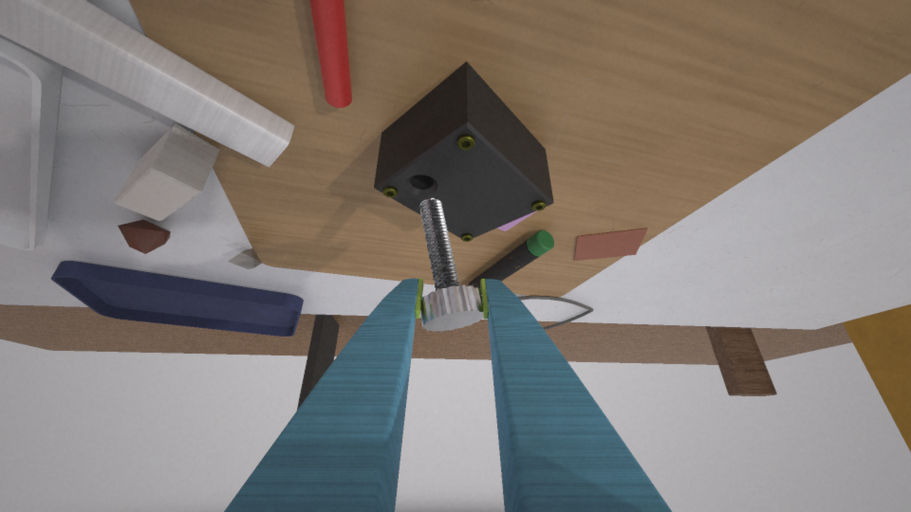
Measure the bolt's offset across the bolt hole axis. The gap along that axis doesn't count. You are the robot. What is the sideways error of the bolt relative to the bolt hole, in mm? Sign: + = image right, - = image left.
+4.2 mm

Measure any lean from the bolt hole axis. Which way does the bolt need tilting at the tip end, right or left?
Right

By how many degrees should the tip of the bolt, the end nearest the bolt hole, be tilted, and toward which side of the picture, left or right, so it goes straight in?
12° to the right
